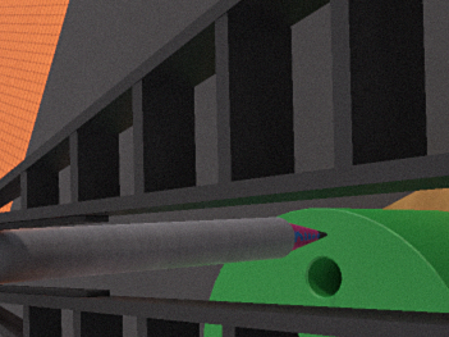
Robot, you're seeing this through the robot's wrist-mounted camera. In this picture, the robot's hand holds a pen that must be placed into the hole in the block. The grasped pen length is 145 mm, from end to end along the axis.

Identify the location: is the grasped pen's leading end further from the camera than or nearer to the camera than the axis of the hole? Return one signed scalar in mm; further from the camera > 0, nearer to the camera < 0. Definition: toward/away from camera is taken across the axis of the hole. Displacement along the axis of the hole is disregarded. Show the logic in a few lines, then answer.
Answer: Leading end at x=325, y=234, hole at x=323, y=277
Gap along the axis ≈ 6.3 mm
Pushed straight in, it lands at x=343, y=234
Its miss has a component of 21.6 px nearer to the camera
Scale that way ≈ 3.44 px/mm
Offset = 21.6 / 3.44 = 6.3 mm
So: -6.3

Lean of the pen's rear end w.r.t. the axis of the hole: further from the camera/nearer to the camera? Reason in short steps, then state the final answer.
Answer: If it were straight, the pen would be seen about 39° from end-on
It's seen about 34° from end-on
Its rear end leans 39 - 34 = 5° nearer to the camera, so its leading end points further from the camera
So: nearer

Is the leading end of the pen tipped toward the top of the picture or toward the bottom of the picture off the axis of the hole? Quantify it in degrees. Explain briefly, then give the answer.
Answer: Leading end at x=325, y=234
50 mm back along its center line: x=178, y=244
If it were straight, that would be at x=162, y=234
The difference has a component of 10.6 px toward the bottom of the picture
At about 4.68 px/mm, that's 10.6 / 4.68 = 2.3 mm
Its rear end leans asin(2.3 / 50) = 3° that way, so its leading end points toward the top of the picture
So: up, 3°

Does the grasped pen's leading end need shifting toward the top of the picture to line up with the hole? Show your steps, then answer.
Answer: Leading end at x=325, y=234, hole at x=323, y=277
Gap along the axis ≈ 6.3 mm
Pushed straight in, it lands at x=343, y=234
Its miss has a component of 42.5 px toward the top of the picture
Scale that way ≈ 3.97 px/mm
Offset = 42.5 / 3.97 = 10.7 mm
So: no
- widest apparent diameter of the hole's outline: 40 px
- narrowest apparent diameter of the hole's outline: 33 px
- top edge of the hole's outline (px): x=322, y=257
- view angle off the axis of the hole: 40°
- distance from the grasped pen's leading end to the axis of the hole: 12.4 mm
